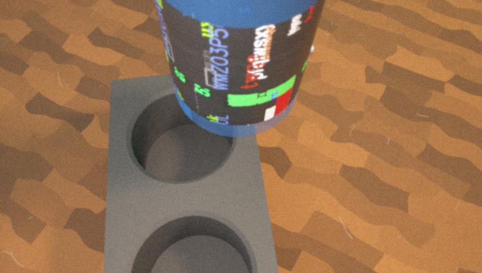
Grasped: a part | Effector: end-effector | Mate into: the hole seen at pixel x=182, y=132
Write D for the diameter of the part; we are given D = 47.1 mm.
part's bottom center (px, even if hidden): [236, 84]
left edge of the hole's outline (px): [130, 139]
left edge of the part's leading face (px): [181, 91]
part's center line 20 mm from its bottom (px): [237, 51]
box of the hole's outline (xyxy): [130, 89, 233, 179]
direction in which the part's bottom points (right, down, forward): [-0.03, 0.43, 0.90]
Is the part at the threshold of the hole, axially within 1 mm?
no
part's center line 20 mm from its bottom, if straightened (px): [236, 49]
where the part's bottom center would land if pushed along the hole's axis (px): [237, 135]
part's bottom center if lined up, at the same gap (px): [168, 79]
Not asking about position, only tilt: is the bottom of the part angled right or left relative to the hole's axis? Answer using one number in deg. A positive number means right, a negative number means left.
-1
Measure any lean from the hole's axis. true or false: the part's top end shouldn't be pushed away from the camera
false
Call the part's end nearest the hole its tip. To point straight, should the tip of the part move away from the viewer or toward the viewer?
toward
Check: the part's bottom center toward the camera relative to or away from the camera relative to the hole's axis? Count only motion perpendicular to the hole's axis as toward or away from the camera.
toward
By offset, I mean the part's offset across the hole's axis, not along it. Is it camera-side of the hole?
Yes.
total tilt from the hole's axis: 4 degrees
